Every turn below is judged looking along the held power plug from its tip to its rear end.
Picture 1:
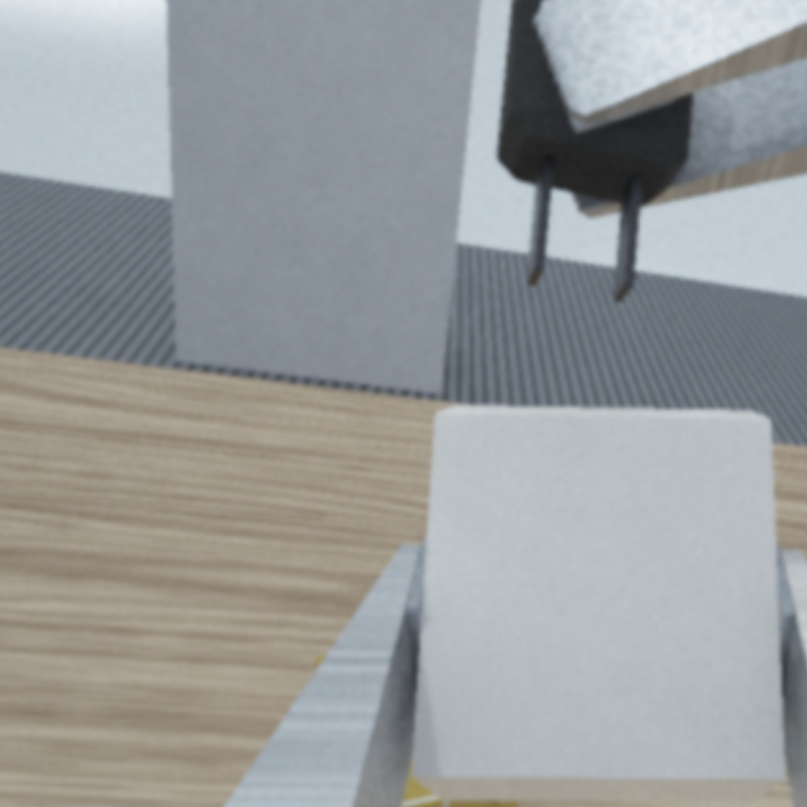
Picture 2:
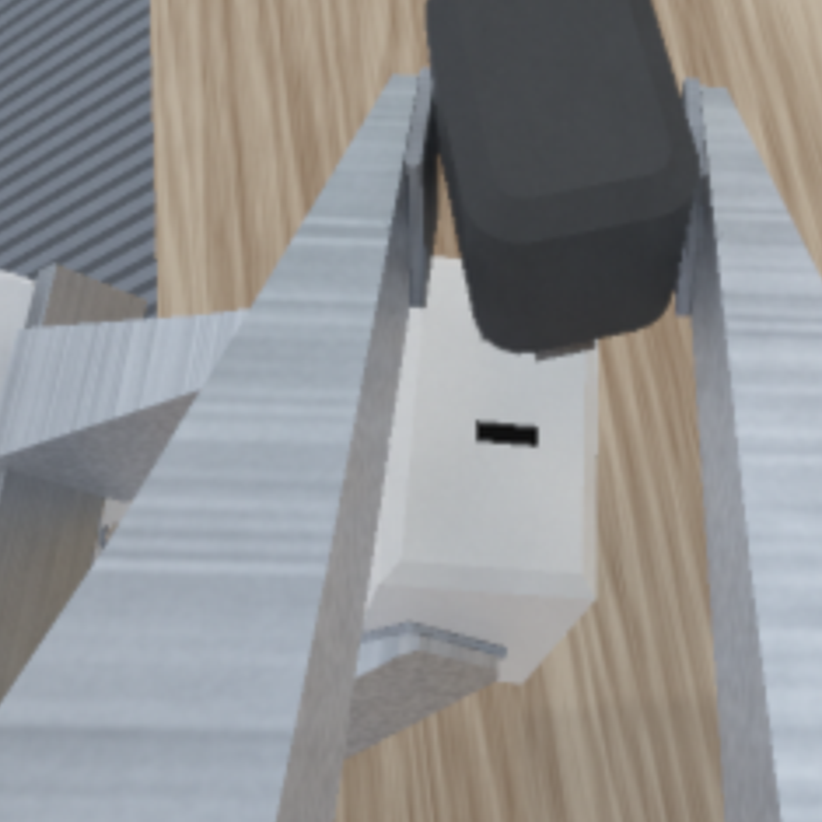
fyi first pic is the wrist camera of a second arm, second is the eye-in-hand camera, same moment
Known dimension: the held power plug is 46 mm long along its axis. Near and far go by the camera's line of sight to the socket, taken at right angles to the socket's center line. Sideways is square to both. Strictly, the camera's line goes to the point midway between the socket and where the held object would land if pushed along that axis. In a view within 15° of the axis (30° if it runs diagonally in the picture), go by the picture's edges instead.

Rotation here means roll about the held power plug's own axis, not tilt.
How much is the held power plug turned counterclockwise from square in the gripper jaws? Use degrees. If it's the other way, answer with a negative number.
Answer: -14.4

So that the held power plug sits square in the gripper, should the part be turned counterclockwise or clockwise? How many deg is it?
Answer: Counterclockwise, 14.4°
